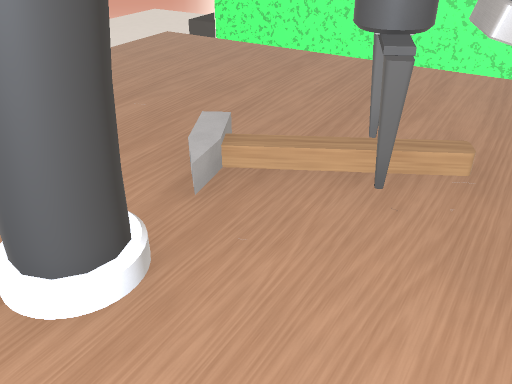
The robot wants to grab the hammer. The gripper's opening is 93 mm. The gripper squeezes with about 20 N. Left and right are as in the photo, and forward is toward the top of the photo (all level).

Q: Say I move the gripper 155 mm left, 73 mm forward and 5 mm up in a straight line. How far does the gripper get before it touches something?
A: About 101 mm
